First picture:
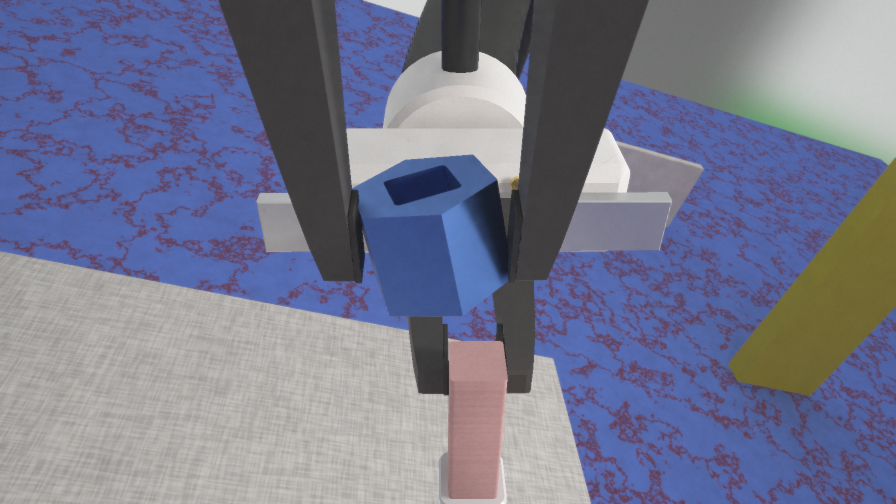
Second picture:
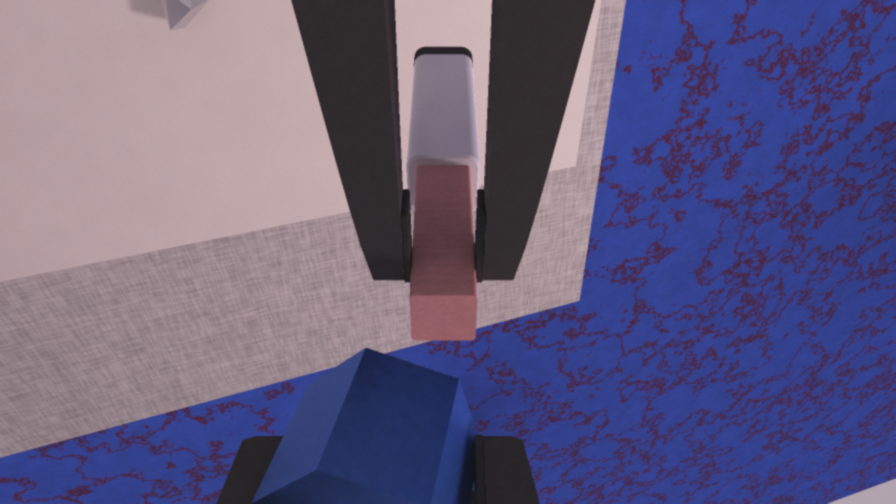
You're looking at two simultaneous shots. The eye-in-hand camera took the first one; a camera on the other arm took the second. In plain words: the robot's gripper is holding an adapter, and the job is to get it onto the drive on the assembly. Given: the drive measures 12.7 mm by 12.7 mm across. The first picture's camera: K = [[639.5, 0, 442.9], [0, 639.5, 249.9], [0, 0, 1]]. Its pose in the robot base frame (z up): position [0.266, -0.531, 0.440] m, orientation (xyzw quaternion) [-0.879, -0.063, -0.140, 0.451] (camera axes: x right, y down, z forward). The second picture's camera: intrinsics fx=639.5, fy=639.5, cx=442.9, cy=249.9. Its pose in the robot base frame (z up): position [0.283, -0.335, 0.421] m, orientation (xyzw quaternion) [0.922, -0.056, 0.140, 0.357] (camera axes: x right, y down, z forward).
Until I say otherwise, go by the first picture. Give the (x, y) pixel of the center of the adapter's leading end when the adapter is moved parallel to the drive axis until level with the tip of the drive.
(442,356)

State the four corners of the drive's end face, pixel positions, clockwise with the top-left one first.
(449,341), (502,341), (508,380), (450,381)

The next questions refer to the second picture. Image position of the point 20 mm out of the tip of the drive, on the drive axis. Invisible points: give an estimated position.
(443,406)

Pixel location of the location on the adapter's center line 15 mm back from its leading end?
(369,492)

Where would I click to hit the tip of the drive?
(443,318)

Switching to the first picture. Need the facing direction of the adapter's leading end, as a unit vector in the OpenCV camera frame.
[0.18, 0.85, 0.49]

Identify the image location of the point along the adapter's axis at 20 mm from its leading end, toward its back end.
(423,194)

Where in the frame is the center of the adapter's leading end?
(442,279)

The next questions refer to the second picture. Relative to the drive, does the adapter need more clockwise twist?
Yes.

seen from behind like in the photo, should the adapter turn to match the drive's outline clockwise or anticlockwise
clockwise

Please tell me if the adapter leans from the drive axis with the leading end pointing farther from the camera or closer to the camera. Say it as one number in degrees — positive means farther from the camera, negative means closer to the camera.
5

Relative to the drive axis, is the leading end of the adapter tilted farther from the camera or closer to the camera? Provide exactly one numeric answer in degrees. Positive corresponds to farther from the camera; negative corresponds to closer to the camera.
5

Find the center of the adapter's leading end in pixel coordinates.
(394,412)

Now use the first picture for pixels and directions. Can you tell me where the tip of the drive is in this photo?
(477,360)

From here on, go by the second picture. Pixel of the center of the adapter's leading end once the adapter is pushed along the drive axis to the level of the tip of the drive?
(401,313)

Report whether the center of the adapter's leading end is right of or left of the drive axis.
left

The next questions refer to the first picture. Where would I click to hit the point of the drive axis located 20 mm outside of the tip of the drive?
(480,291)

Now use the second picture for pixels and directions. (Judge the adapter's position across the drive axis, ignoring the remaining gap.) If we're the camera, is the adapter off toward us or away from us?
toward us

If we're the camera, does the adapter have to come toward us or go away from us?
away from us

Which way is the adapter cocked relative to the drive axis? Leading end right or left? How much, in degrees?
right, 11 degrees

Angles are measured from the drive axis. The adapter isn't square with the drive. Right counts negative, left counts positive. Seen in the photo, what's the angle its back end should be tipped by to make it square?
-11°

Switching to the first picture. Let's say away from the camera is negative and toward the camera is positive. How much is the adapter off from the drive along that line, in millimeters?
-0.9 mm
